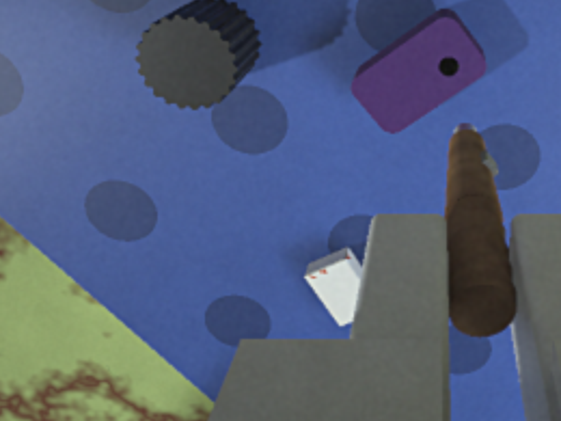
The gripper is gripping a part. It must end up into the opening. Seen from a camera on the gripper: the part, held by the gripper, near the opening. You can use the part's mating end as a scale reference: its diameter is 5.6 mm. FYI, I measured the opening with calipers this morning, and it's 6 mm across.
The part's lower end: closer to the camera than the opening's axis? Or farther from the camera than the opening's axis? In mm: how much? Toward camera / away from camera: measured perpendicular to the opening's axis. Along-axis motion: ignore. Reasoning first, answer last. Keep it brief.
Tip at (465, 131), opening at (448, 66)
Gap along the axis ≈ 27.3 mm
Pushed straight in, it lands at (461, 89)
Its miss has a component of 23.9 px farther from the camera
Scale that way ≈ 3.2 px/mm
Offset = 23.9 / 3.2 = 7.5 mm
Final answer: farther, 7.5 mm
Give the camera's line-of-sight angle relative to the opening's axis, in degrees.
20°
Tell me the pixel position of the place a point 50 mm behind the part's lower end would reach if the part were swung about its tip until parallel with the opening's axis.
(479, 269)
